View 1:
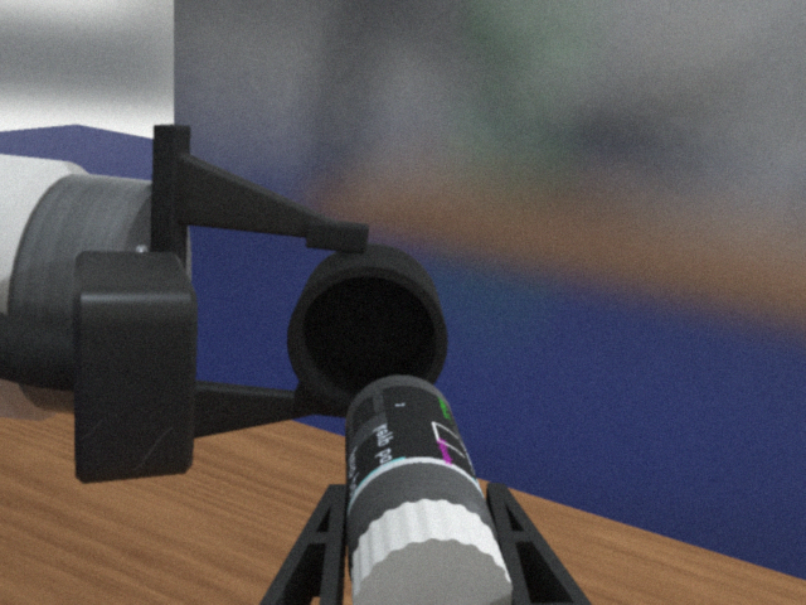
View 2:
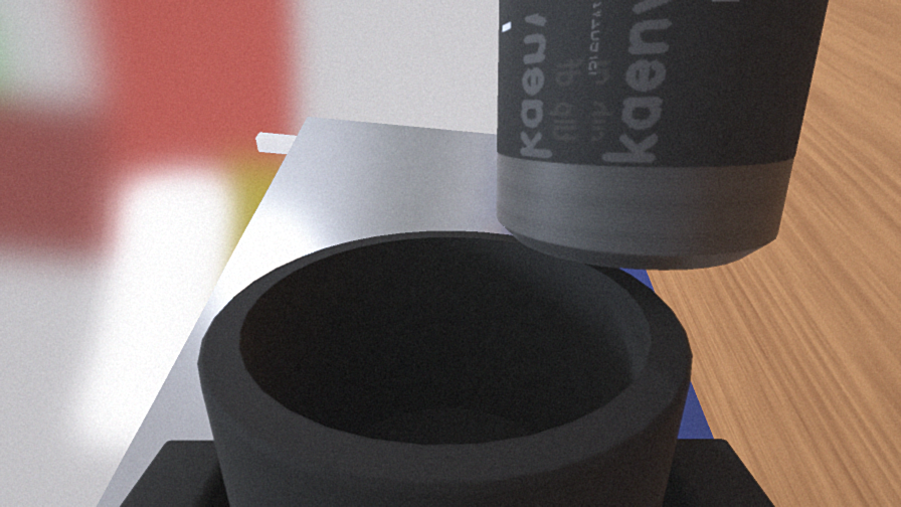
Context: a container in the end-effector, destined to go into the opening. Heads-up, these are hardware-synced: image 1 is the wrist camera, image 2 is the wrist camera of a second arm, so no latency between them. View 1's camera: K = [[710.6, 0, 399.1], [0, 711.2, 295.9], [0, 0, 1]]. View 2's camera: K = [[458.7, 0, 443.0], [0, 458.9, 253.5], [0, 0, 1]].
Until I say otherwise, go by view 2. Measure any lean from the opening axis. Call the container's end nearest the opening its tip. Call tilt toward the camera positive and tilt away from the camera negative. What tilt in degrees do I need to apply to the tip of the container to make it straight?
-3°
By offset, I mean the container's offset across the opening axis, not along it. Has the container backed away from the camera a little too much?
Yes
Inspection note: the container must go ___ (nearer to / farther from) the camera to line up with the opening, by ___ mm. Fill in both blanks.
Nearer to, 14.5 mm
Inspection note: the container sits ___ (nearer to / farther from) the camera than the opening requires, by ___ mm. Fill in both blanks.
Farther from, 14.5 mm
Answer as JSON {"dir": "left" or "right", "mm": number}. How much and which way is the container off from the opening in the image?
{"dir": "right", "mm": 17.5}
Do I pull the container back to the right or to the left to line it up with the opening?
left
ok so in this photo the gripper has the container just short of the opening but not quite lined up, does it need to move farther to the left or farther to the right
farther to the left
